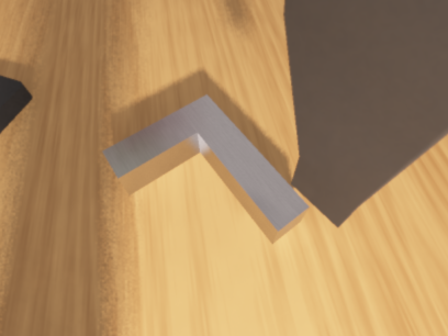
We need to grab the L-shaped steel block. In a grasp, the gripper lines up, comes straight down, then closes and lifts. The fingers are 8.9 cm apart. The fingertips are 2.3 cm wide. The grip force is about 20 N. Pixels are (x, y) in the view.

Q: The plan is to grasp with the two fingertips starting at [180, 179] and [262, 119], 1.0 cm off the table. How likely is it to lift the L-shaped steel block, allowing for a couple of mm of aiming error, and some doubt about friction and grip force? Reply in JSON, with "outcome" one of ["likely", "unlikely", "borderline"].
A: {"outcome": "likely"}
